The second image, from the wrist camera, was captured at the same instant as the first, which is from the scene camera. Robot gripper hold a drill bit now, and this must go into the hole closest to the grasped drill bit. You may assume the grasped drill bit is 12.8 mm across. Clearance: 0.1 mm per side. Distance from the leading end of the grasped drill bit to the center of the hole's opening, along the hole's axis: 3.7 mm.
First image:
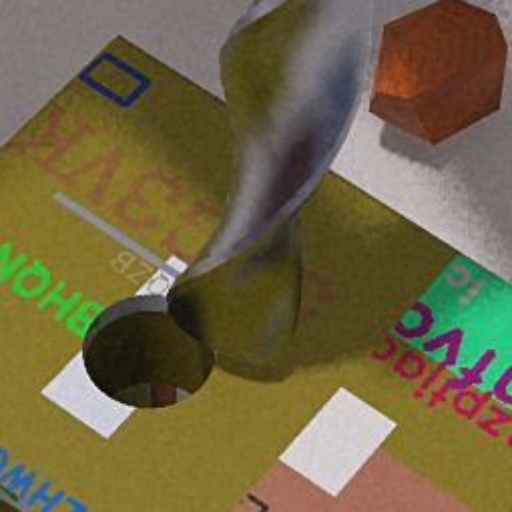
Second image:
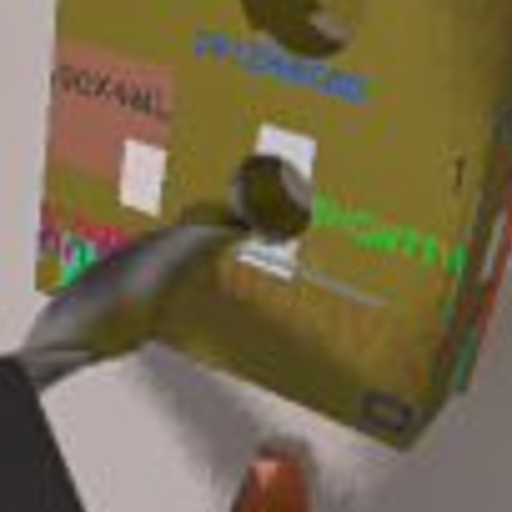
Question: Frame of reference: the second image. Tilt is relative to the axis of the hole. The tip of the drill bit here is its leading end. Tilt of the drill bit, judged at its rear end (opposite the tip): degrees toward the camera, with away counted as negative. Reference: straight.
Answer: -9°
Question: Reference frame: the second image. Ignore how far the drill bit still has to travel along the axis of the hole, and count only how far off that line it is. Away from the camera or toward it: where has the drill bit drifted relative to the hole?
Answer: Away from it
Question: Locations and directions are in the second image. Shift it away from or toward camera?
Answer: Toward
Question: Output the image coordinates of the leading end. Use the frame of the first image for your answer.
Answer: (226, 330)
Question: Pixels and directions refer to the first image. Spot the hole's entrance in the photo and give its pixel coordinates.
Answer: (149, 350)
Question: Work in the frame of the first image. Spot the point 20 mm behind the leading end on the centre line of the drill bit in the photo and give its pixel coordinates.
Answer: (261, 189)
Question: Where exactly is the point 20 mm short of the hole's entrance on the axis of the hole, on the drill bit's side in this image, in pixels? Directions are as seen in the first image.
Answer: (146, 234)
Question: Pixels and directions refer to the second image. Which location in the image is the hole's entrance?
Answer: (269, 199)
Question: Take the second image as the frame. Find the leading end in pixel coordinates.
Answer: (215, 223)
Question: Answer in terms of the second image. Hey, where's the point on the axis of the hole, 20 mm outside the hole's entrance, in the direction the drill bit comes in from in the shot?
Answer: (197, 240)
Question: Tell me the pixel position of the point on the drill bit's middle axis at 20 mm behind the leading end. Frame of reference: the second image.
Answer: (130, 292)
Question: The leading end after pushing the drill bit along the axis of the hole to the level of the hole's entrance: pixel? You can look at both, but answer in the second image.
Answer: (227, 216)
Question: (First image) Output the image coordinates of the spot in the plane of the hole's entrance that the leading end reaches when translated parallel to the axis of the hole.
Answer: (225, 351)
